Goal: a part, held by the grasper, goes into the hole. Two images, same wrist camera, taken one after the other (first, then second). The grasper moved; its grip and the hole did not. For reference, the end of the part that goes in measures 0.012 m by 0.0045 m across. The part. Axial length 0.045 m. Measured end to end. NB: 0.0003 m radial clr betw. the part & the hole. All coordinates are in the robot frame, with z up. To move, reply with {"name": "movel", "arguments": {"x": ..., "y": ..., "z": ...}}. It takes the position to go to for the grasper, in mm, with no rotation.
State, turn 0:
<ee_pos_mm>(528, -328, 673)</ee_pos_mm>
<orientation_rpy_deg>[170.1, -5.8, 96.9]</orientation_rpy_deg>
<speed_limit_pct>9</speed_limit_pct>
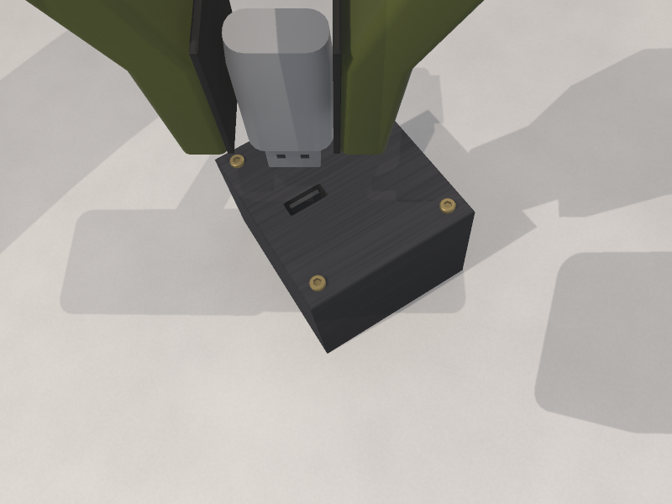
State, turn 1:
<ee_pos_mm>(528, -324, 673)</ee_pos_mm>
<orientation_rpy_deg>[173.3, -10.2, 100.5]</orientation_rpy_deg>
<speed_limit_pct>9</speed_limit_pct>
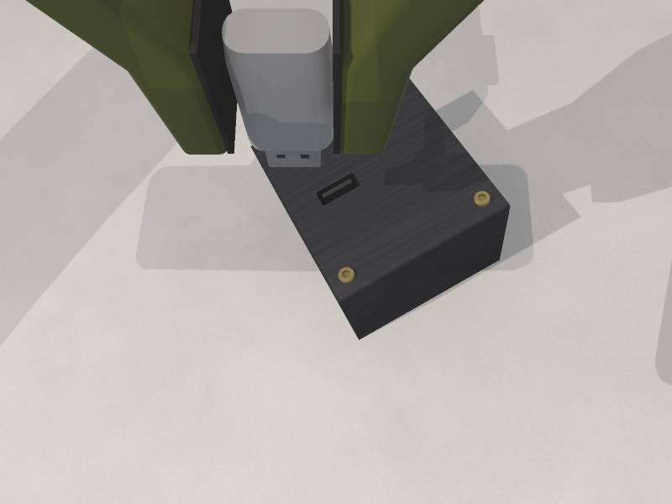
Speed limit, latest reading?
9%

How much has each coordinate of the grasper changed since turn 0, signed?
(0, 4, 0)

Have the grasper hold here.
{"name": "movel", "arguments": {"x": 528, "y": -324, "z": 673}}
